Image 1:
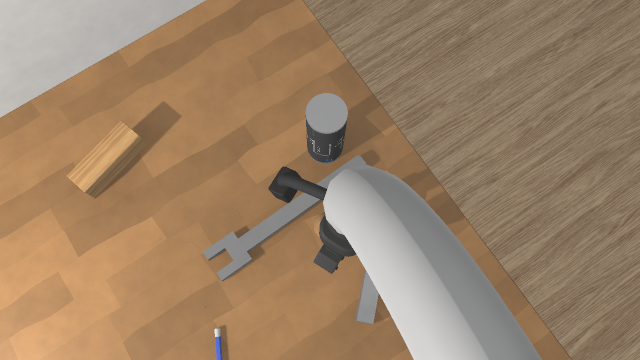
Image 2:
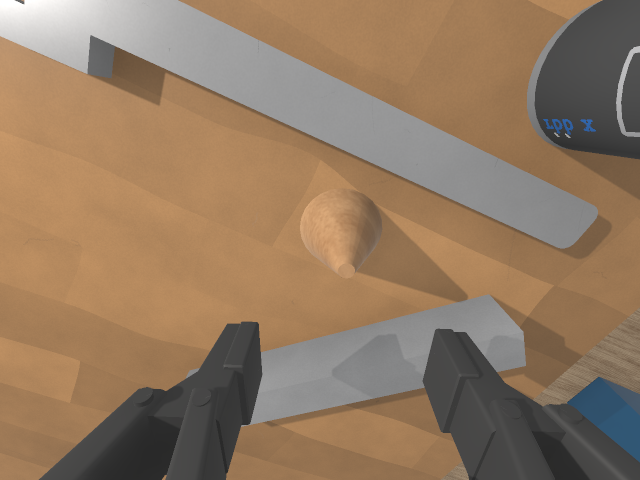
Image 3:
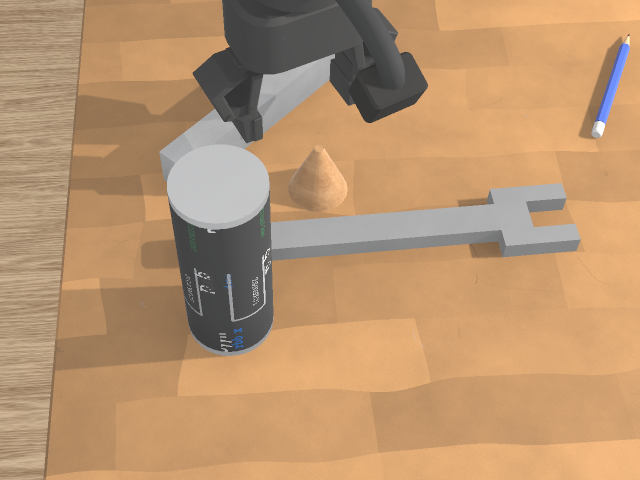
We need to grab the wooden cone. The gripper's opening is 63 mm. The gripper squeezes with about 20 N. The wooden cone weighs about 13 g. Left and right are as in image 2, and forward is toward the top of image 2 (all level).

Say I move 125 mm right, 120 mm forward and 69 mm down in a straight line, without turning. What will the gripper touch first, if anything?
The wooden cone
